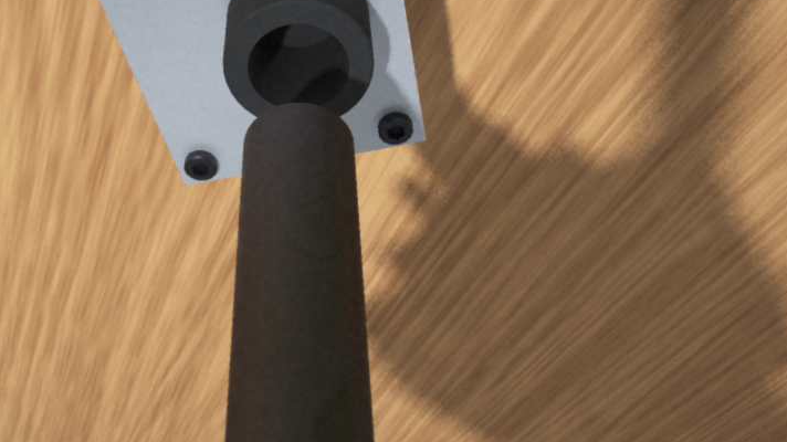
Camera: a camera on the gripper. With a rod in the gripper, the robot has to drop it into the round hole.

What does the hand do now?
It's lined up and straight, so push it straight in.
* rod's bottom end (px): (298, 147)
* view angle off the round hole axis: 35.0°
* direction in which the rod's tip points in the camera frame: [0.00, -0.76, 0.65]
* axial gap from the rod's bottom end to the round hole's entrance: 20.2 mm
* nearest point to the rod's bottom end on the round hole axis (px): (299, 148)
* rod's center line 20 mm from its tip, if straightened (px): (299, 243)
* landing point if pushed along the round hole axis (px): (298, 68)
